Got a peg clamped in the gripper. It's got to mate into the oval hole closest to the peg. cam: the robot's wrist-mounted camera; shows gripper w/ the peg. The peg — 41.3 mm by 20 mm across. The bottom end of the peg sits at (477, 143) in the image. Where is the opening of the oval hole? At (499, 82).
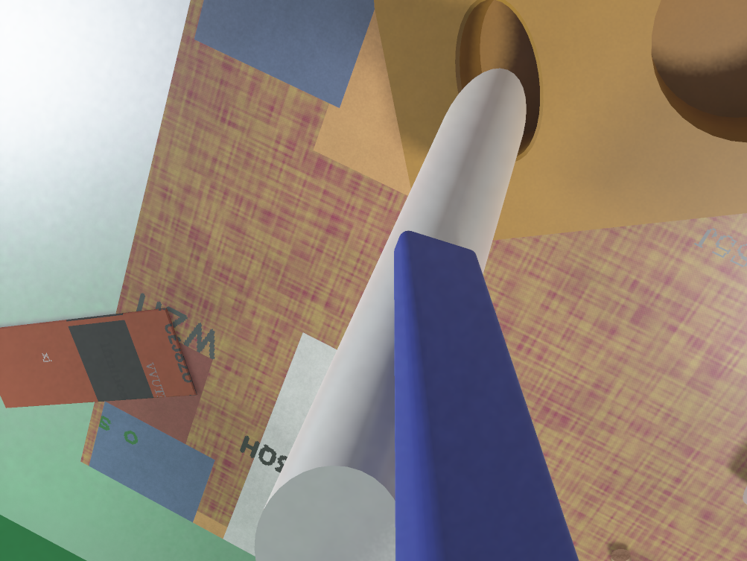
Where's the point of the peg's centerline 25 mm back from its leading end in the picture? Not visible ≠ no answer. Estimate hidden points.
(457, 196)
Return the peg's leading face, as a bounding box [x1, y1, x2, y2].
[432, 68, 526, 208]
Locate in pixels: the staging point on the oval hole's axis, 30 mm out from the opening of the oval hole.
(479, 102)
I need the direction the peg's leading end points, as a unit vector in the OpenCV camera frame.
[0.27, -0.62, 0.74]
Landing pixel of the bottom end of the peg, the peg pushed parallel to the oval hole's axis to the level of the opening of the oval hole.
(492, 124)
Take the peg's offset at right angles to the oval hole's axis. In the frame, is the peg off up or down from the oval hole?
down
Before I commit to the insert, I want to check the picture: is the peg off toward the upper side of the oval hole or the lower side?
It's off toward the lower side in the picture.
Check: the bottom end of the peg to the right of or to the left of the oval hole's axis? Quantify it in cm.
0.12 cm left
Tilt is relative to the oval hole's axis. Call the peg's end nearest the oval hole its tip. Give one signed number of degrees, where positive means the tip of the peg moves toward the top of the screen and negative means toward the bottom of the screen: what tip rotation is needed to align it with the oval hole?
-15
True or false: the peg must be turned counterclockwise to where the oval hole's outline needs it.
True
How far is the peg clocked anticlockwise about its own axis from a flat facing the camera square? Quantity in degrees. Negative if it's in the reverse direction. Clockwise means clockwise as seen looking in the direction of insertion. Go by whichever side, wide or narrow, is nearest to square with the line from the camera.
-2
